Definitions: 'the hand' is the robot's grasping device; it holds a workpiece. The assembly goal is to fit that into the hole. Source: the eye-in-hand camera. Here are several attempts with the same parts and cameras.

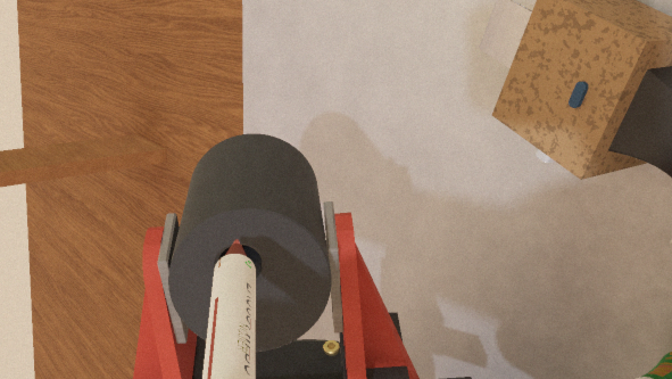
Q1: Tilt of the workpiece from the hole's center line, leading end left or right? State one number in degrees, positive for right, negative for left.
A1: -1

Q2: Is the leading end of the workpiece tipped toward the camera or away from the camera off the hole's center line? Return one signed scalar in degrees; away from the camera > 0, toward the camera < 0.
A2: 0

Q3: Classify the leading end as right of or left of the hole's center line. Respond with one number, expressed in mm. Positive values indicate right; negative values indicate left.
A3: -1.1

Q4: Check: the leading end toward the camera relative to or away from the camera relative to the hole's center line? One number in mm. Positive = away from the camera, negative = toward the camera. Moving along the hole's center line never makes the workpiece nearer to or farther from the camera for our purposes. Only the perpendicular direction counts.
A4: -7.7
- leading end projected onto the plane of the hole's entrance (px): (237, 234)
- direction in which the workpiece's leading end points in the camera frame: [-0.03, -0.28, 0.96]

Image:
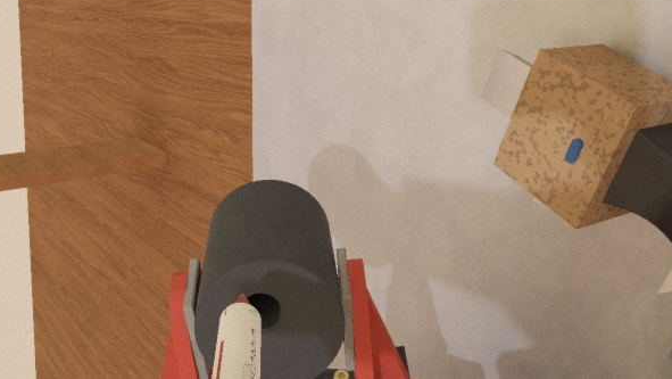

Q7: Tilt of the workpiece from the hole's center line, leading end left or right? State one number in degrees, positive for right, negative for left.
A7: 0

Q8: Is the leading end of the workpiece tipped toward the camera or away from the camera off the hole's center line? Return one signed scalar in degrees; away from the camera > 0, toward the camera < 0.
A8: +9

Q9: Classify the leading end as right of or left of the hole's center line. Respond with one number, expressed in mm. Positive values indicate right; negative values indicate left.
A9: -4.2

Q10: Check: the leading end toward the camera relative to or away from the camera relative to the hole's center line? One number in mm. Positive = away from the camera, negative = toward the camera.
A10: -12.6
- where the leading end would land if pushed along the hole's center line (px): (244, 265)
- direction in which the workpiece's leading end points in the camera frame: [-0.02, -0.13, 0.99]

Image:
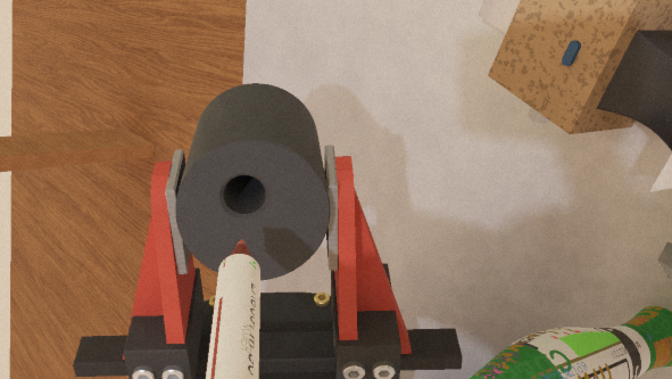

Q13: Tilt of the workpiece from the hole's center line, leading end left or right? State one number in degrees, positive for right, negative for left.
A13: 0

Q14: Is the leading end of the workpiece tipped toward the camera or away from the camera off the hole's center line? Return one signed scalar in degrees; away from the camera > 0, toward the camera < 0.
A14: 0

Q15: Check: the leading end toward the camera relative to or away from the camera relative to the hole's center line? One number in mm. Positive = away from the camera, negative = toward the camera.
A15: +3.4
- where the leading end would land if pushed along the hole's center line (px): (244, 209)
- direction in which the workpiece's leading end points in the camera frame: [-0.02, -0.28, 0.96]

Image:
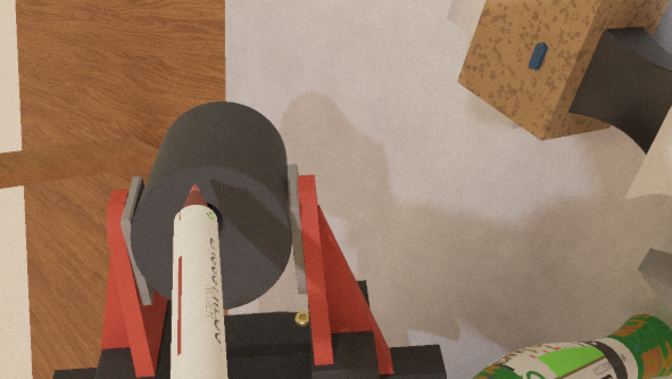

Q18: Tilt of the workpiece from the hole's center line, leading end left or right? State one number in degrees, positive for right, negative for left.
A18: -8

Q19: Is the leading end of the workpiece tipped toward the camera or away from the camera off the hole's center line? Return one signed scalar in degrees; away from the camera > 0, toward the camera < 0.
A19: -8

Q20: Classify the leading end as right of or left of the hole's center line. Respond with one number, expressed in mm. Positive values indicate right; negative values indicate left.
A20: -2.9

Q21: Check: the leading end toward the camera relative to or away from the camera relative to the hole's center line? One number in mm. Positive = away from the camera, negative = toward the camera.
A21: -12.6
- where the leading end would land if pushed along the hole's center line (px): (198, 170)
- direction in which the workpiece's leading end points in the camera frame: [-0.12, -0.43, 0.90]

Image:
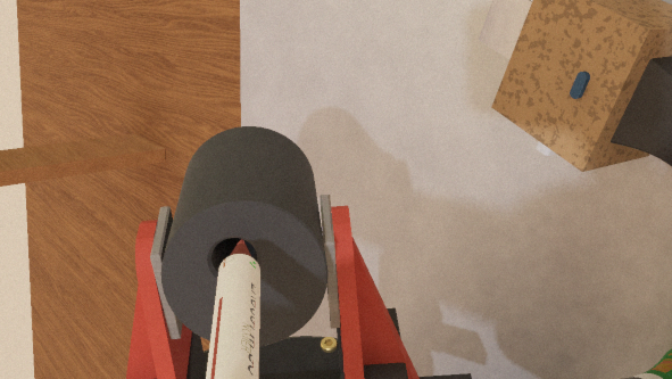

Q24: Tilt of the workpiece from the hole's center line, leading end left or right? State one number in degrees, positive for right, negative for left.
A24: 0

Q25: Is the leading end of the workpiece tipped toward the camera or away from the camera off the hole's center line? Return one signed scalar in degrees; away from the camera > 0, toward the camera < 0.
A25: 0

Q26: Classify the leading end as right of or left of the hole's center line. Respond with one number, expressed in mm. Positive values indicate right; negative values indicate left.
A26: +1.3

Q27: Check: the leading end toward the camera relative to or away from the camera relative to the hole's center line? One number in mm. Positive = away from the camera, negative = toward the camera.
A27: -4.8
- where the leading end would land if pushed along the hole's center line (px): (241, 241)
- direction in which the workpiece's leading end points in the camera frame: [-0.02, -0.28, 0.96]

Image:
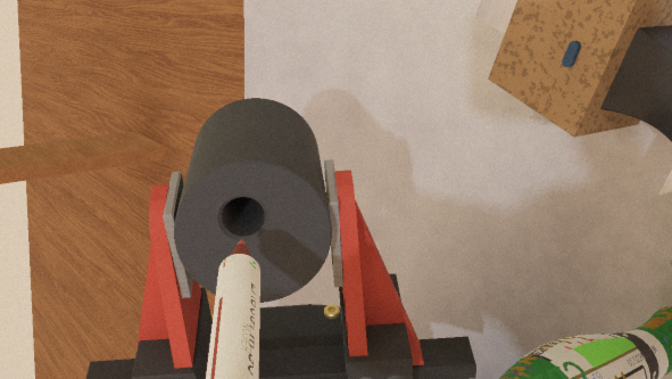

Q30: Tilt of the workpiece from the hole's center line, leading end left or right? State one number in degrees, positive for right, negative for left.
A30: 0

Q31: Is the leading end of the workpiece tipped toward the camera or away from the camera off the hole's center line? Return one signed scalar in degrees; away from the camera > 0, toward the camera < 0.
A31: 0

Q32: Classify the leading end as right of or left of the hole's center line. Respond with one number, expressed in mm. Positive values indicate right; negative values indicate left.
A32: 0.0

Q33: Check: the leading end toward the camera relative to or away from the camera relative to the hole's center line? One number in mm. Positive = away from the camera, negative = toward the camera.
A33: 0.0
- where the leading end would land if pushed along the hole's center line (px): (243, 218)
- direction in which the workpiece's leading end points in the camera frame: [-0.02, -0.28, 0.96]

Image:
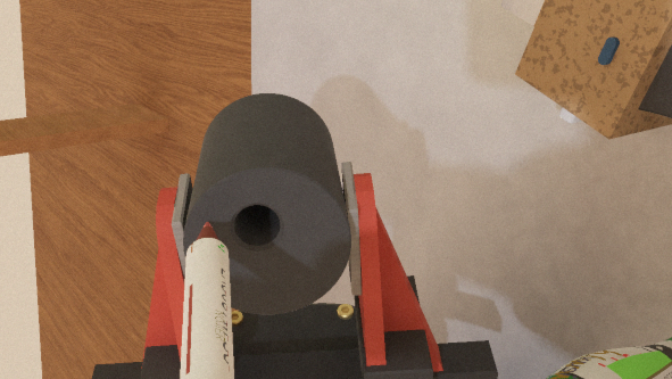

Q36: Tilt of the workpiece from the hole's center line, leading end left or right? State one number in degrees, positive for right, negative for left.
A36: -5

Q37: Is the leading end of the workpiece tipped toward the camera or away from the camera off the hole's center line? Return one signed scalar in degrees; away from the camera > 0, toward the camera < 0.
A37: 0

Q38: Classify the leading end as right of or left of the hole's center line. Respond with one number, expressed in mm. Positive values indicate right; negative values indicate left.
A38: -10.5

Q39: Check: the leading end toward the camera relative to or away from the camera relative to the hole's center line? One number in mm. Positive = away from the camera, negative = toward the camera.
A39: -0.4
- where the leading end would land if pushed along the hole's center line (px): (207, 221)
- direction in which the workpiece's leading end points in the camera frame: [-0.09, -0.33, 0.94]

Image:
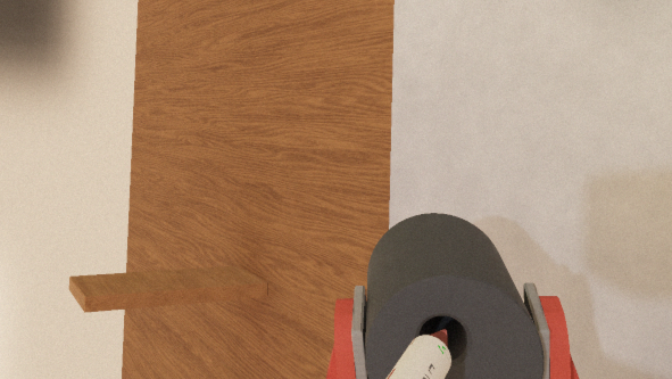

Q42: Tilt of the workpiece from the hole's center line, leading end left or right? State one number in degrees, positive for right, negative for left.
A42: +18

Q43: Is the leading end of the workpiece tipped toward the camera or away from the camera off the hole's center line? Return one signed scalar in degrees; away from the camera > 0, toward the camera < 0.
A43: +5

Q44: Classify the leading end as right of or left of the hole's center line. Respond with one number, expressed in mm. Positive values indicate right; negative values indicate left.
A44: +0.7

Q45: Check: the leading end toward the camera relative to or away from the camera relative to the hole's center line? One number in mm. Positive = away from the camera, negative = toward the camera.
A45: -2.0
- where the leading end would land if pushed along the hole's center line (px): (444, 330)
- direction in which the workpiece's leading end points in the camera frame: [0.44, -0.08, 0.89]
